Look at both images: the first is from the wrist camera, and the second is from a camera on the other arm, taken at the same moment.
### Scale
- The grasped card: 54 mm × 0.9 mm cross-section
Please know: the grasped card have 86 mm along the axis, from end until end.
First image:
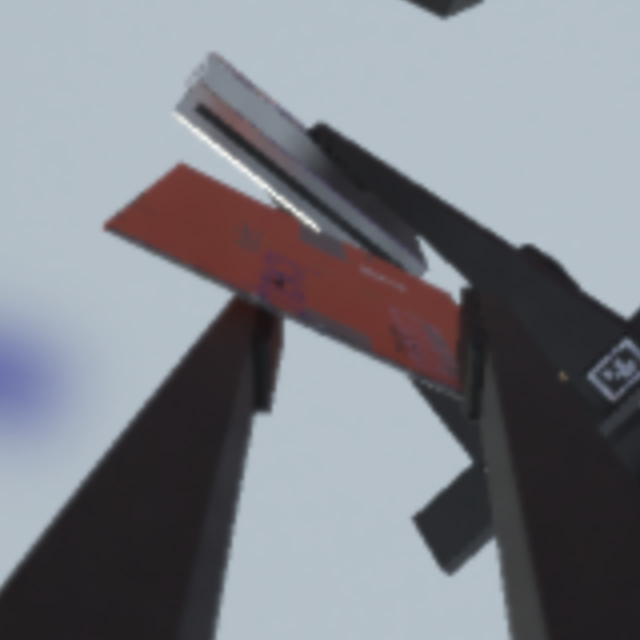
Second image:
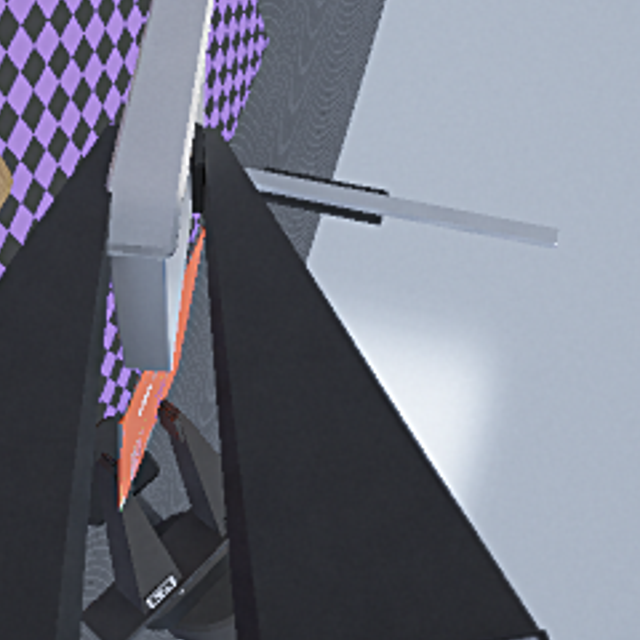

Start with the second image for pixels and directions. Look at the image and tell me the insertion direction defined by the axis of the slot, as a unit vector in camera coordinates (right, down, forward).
[0.05, -0.70, -0.71]
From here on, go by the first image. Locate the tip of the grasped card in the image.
(315, 230)
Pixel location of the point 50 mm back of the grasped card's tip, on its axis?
(321, 277)
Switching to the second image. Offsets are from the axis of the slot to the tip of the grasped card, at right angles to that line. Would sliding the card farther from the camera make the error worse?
No
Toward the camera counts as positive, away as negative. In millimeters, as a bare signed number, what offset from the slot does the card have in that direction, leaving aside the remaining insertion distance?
2
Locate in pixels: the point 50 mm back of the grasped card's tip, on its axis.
(153, 397)
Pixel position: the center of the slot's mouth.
(167, 233)
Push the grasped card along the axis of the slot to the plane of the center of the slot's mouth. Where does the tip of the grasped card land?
(160, 240)
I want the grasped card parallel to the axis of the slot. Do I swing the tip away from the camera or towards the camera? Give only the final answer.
Away
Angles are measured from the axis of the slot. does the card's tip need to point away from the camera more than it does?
yes
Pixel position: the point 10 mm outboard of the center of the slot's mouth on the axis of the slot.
(169, 263)
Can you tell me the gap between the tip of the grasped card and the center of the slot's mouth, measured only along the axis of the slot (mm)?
29 mm
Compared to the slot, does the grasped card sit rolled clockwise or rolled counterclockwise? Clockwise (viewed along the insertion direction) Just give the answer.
Counterclockwise
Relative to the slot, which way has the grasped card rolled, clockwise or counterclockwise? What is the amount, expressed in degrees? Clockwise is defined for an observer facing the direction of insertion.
Counterclockwise, 13°
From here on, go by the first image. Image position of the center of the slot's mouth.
(302, 191)
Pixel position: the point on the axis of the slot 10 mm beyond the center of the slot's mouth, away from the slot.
(302, 203)
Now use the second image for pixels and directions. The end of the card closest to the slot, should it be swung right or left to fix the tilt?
It should be swung left.
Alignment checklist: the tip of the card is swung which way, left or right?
right
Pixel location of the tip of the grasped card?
(165, 318)
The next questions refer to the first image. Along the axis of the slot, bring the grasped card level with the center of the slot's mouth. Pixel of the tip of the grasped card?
(313, 193)
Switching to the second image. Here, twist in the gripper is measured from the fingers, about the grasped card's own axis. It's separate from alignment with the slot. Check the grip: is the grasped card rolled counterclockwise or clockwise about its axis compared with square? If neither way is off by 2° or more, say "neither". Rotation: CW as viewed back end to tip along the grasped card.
Clockwise
